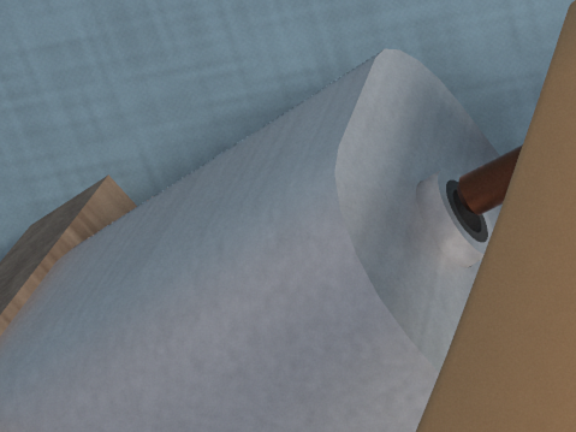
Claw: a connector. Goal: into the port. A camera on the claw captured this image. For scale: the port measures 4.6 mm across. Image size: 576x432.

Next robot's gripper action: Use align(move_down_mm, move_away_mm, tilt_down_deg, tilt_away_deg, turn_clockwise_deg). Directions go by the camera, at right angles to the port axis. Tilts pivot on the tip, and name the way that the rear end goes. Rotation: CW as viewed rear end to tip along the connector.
align(1.1, 2.0, -4, -1, 0)
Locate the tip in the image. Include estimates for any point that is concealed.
(465, 198)
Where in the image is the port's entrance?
(467, 211)
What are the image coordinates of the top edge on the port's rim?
(454, 189)
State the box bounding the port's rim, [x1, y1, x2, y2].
[452, 189, 481, 232]
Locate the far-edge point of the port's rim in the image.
(474, 206)
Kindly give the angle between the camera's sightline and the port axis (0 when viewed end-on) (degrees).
70 deg
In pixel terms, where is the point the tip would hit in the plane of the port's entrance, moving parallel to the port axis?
(454, 204)
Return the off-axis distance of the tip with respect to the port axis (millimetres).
2 mm
